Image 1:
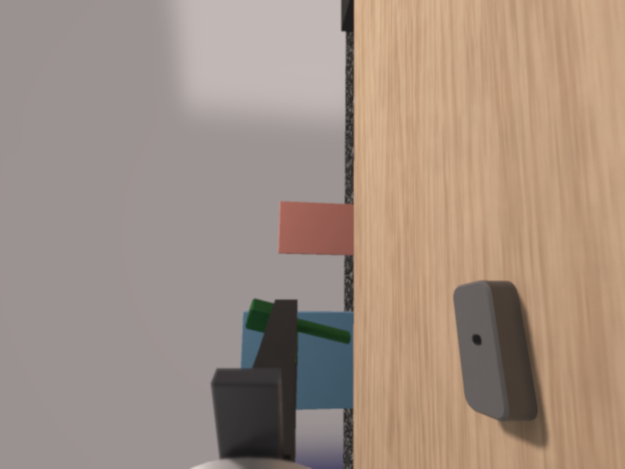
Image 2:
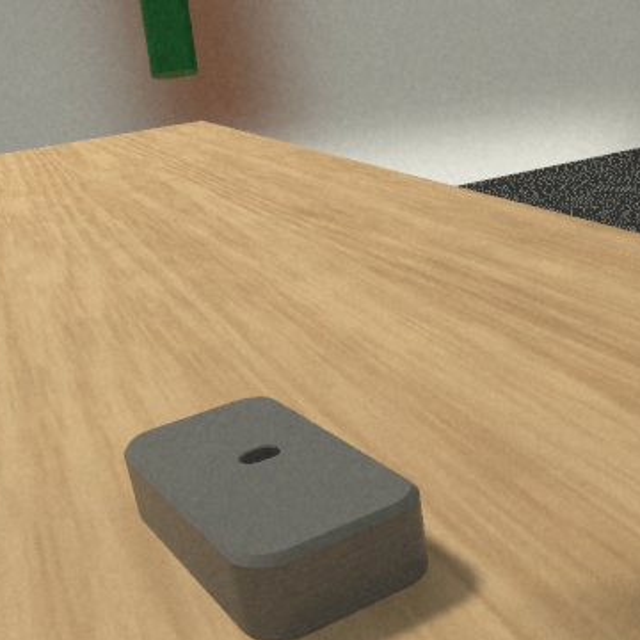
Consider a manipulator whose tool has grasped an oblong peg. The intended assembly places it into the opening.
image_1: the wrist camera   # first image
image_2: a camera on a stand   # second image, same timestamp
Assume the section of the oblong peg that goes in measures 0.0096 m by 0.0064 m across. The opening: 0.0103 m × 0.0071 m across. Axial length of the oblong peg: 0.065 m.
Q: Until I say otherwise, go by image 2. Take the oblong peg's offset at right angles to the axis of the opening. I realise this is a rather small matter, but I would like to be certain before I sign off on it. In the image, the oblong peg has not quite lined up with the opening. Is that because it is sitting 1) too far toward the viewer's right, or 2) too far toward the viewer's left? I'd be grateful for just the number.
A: 2

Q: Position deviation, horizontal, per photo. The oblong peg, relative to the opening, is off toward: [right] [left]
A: Left

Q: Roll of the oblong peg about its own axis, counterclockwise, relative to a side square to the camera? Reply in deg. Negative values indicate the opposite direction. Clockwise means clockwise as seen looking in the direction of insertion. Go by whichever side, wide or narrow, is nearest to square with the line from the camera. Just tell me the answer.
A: -14

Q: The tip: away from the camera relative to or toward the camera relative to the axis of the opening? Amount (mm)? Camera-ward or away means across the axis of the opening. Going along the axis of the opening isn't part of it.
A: 1 mm away

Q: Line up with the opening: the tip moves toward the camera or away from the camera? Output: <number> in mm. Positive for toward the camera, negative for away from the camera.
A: 1

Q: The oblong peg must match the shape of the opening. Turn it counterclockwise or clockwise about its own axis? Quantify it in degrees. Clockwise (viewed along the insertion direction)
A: 34° counterclockwise

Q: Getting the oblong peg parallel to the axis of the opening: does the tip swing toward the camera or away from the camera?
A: away

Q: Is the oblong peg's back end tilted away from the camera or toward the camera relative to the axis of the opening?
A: away
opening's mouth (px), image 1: (476,340)
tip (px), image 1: (348,337)
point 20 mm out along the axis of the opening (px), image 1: (448,340)
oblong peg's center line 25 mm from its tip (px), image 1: (311,328)
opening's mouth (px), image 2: (260,454)
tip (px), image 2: (175,74)
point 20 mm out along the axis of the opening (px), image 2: (244,376)
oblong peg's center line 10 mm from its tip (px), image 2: (167,22)
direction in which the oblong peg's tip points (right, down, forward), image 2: [0.12, 0.98, 0.16]
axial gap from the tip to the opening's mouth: 86 mm
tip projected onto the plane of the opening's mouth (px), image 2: (252,453)
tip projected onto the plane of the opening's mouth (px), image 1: (475,337)
